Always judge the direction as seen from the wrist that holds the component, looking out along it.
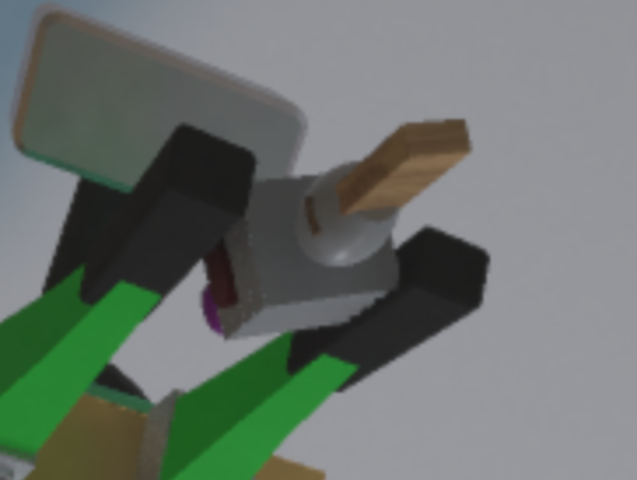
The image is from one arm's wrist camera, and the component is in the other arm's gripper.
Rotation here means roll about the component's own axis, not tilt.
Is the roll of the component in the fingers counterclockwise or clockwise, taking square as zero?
clockwise
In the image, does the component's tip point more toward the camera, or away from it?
toward
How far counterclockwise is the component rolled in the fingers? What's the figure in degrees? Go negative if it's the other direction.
-27
